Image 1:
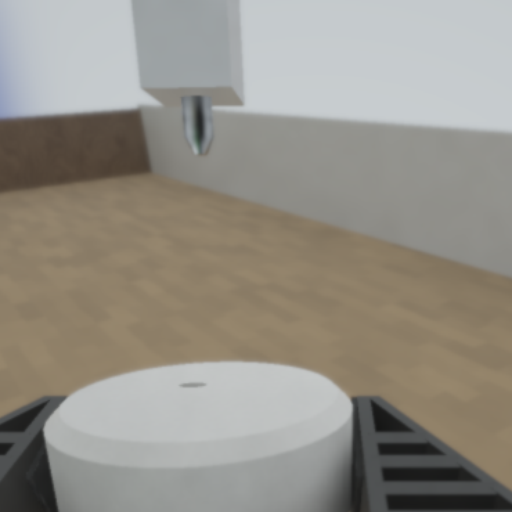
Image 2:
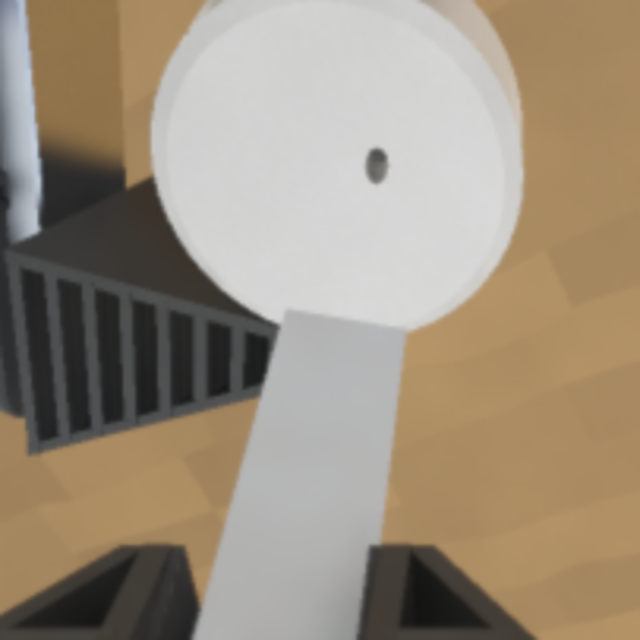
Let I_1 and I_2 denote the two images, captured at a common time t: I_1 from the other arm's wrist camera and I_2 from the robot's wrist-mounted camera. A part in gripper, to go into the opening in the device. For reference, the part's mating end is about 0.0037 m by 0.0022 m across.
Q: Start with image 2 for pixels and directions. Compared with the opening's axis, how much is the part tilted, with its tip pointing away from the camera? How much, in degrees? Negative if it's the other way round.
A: 0

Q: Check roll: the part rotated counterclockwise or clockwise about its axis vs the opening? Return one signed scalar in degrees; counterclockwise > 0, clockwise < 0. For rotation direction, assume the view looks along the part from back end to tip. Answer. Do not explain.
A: -3

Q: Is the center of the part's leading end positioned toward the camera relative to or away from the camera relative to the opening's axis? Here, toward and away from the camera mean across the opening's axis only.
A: away

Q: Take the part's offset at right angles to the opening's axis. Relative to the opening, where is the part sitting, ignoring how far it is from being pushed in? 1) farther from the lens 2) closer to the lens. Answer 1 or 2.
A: 1
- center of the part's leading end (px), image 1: (200, 155)
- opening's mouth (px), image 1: (193, 385)
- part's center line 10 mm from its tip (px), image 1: (193, 61)
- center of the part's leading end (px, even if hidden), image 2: (347, 335)
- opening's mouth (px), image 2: (376, 166)
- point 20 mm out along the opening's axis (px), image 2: (359, 251)
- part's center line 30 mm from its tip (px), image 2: (306, 545)
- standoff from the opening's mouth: 2.95 cm
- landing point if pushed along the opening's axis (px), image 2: (374, 198)
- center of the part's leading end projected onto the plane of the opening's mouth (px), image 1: (217, 384)
